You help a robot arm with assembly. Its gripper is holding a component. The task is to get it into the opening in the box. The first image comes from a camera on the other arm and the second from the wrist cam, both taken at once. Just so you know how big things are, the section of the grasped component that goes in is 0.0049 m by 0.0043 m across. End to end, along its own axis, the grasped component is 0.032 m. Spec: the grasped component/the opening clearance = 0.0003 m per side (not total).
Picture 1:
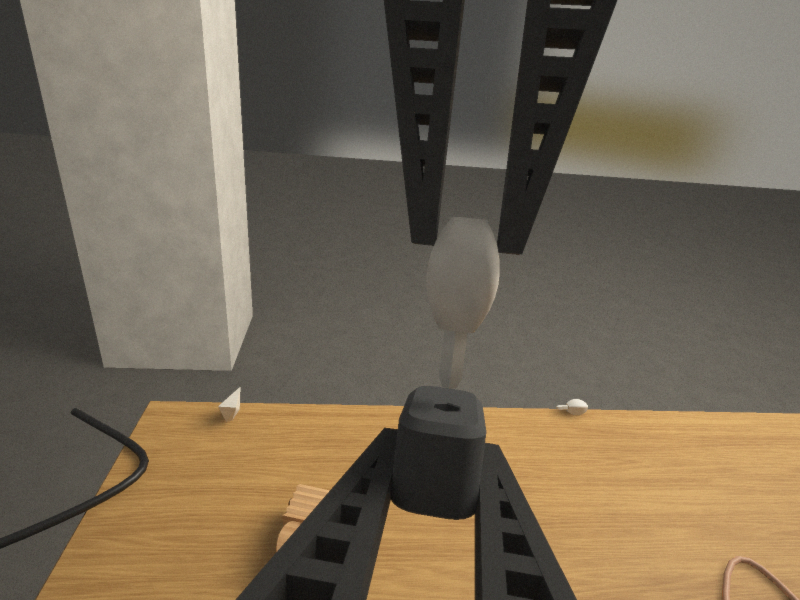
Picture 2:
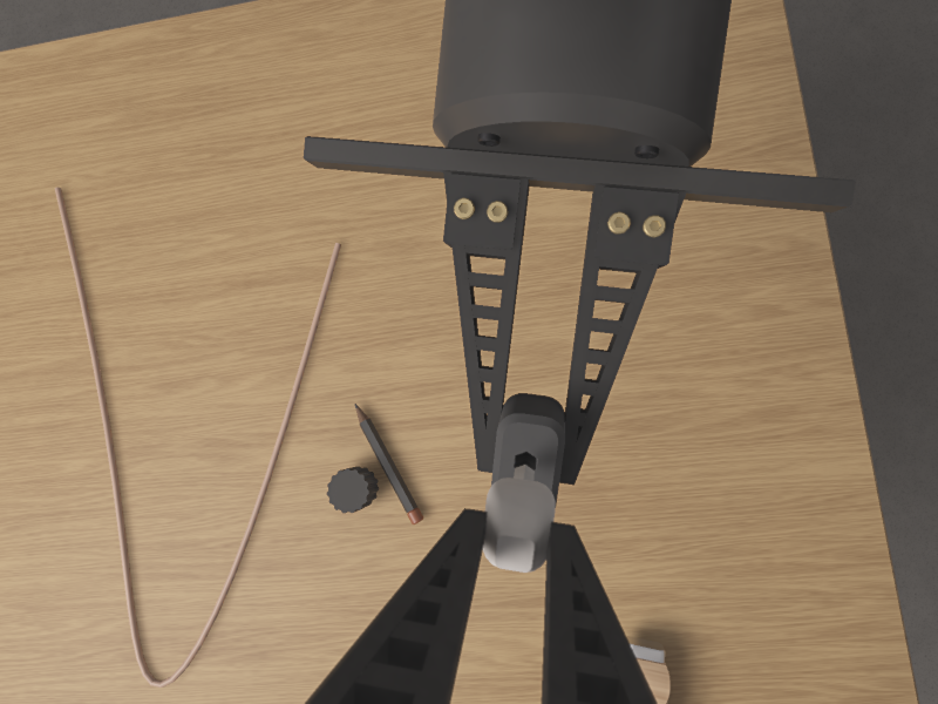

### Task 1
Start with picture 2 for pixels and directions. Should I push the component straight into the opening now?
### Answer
Yes. It's lined up and straight, so slide it straight in.
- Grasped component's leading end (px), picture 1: (449, 386)
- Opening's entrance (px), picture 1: (446, 406)
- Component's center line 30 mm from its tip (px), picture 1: (468, 228)
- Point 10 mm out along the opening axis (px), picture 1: (452, 355)
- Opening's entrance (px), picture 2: (525, 462)
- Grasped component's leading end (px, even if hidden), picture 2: (524, 470)
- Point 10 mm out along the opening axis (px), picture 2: (523, 483)
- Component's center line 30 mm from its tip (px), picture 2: (515, 548)
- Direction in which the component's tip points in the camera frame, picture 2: [0.15, -0.25, 0.96]
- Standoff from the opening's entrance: 4 mm
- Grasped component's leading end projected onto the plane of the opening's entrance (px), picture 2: (525, 462)
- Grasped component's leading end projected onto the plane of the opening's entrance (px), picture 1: (446, 406)
